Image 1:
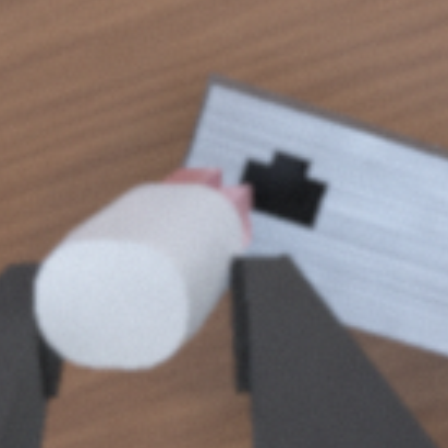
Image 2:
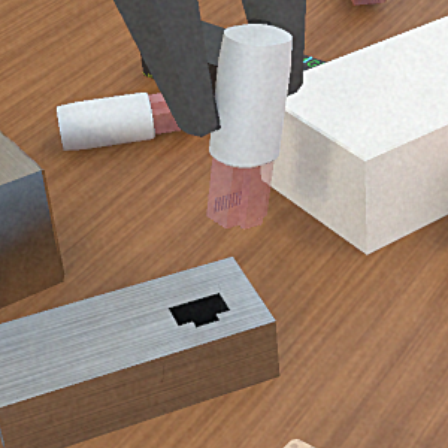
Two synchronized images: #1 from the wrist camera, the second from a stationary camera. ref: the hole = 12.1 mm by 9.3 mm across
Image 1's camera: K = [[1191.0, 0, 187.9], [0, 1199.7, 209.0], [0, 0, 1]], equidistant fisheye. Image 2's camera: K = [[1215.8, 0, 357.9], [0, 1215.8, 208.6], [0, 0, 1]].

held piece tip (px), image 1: (203, 212)
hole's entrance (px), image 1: (280, 194)
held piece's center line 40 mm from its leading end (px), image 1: (115, 300)
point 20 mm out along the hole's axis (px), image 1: (292, 228)
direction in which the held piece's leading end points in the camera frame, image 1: [0.21, -0.19, 0.96]
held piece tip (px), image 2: (236, 216)
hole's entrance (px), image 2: (199, 309)
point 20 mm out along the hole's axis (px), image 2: (190, 235)
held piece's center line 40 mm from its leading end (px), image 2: (257, 42)
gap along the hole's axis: 20.7 mm
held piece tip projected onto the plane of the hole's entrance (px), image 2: (243, 292)
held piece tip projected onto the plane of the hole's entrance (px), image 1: (202, 178)
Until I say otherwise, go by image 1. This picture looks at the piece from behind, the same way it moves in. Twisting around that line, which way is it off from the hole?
Counterclockwise.
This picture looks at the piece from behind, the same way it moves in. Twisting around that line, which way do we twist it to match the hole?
Clockwise.
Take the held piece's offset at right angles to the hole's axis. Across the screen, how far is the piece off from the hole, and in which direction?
10.9 mm to the left
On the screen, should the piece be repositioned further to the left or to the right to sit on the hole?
It should be repositioned further to the right.
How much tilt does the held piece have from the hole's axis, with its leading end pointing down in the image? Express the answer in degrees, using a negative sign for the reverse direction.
1
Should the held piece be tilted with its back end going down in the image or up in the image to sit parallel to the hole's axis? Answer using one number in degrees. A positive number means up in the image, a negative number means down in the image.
-1
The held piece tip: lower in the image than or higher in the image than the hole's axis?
higher
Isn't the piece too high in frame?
Yes
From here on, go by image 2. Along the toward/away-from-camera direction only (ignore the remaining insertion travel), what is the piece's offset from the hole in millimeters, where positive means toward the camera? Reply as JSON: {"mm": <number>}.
{"mm": -4.3}
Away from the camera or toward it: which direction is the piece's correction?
Toward the camera.
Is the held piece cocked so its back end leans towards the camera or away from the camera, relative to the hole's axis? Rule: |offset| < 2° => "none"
away
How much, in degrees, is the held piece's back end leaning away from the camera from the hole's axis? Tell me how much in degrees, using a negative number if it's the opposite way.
6
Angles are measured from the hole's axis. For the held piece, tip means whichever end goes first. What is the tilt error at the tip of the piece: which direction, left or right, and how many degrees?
Left, 11°
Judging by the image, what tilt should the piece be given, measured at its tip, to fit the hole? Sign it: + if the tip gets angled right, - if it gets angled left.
11°
